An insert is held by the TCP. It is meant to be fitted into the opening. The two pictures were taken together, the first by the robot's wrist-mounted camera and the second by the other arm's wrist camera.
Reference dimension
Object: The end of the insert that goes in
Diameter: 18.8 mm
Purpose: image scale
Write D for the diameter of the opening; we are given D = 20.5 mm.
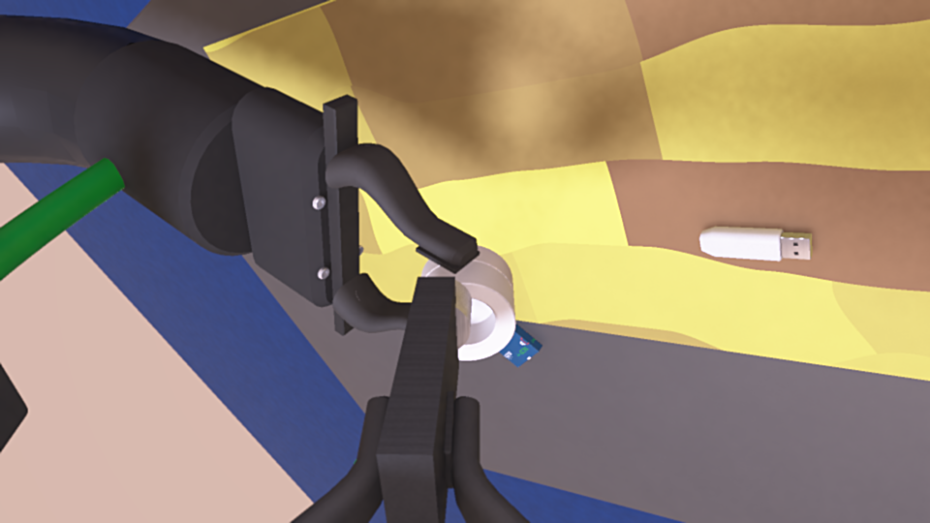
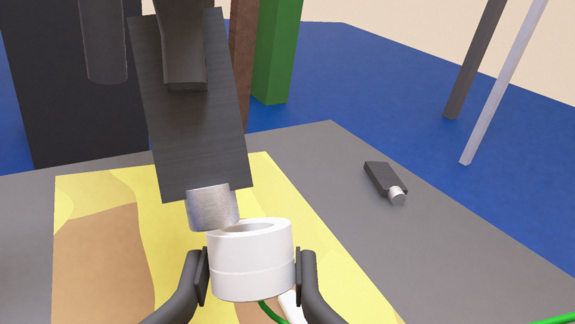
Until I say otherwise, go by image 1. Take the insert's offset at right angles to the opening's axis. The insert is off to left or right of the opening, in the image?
Left
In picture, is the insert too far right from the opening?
No
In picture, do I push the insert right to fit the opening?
Yes
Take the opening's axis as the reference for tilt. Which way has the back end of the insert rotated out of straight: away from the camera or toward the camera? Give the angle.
Toward the camera, 4.3°
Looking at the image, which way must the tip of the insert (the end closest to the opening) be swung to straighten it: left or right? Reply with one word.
left
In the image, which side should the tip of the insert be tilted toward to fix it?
Left
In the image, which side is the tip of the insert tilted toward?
Right
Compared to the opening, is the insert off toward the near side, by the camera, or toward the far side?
Toward the near side, 12 mm.
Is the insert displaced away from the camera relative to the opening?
No
